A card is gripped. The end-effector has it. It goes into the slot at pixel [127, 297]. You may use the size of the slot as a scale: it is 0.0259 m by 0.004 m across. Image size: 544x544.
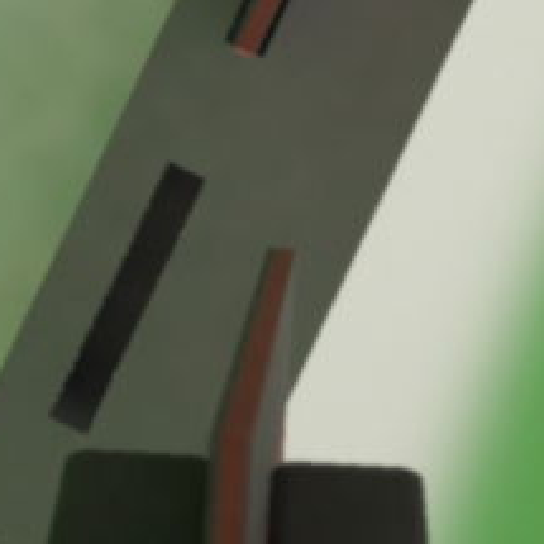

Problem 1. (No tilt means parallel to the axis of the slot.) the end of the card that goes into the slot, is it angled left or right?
right

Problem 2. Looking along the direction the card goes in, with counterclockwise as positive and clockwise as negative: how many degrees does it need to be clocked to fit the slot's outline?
-22°

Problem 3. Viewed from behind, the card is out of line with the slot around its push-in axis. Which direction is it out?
Counterclockwise

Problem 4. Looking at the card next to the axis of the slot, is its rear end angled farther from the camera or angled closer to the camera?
Farther
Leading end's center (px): (273, 404)
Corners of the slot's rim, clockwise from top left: (167, 160), (206, 178), (86, 435), (47, 416)
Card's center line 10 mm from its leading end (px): (260, 467)
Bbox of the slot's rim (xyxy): [47, 160, 206, 435]
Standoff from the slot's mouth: 21.1 mm
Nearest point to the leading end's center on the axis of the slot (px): (92, 370)
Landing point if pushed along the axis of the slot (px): (274, 325)
